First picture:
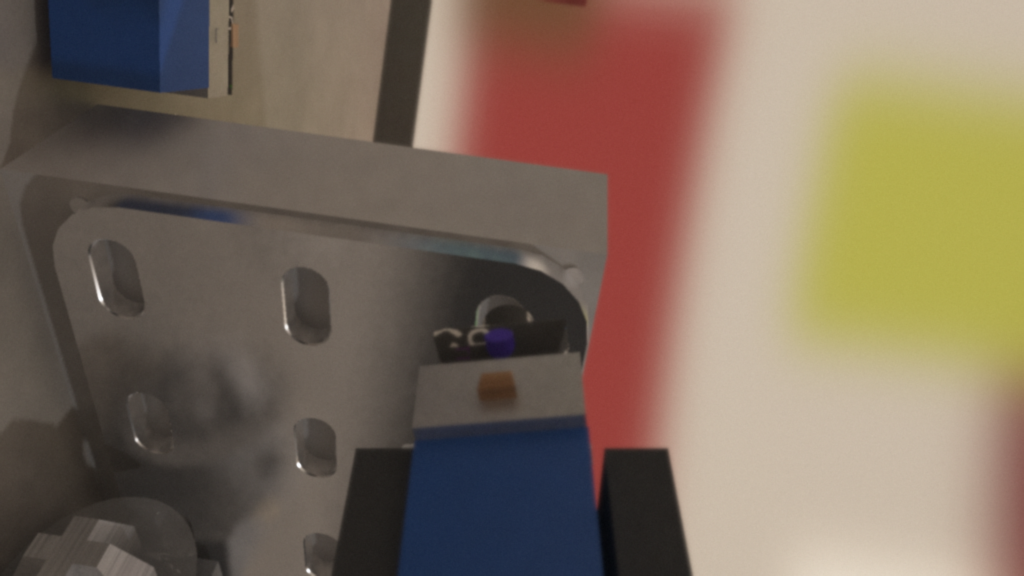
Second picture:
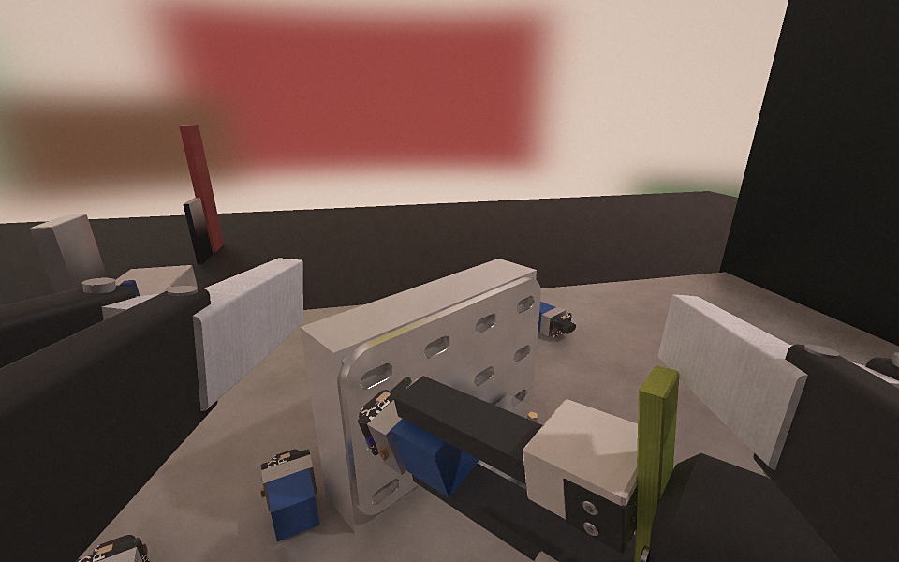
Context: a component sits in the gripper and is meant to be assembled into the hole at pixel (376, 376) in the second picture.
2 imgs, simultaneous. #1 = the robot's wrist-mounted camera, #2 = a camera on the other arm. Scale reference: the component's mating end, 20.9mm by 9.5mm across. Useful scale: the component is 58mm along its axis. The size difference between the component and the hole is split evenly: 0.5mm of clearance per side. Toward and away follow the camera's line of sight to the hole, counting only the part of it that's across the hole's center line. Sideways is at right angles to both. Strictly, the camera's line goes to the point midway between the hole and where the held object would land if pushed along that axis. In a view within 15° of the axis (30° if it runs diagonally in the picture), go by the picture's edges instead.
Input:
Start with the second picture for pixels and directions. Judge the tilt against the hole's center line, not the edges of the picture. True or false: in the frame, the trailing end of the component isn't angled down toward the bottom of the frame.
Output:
True
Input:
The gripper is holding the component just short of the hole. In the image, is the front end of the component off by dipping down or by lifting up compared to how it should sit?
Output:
down
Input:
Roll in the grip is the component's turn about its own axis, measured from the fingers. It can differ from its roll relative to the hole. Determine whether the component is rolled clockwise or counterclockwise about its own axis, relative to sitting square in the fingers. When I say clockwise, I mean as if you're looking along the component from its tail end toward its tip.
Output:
Counterclockwise
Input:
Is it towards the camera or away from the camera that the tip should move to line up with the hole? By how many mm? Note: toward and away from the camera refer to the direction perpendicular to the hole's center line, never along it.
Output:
13.8 mm away
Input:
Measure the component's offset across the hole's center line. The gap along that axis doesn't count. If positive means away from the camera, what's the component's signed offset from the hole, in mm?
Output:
-13.8 mm
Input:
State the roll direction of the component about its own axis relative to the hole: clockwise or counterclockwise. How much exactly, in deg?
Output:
13° counterclockwise
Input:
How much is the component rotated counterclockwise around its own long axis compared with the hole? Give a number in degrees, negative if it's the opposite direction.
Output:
13
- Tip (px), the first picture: [511, 343]
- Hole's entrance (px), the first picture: [498, 335]
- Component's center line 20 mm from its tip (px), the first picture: [511, 426]
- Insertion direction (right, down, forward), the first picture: [0.10, -0.56, 0.82]
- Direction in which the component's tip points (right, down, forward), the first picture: [0.00, -0.64, 0.77]
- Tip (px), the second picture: [374, 405]
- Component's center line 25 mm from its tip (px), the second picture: [408, 423]
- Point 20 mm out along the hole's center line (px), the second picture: [397, 391]
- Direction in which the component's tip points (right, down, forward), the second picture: [-0.74, -0.14, 0.65]
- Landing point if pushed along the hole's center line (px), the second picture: [348, 383]
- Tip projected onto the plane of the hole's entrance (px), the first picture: [523, 271]
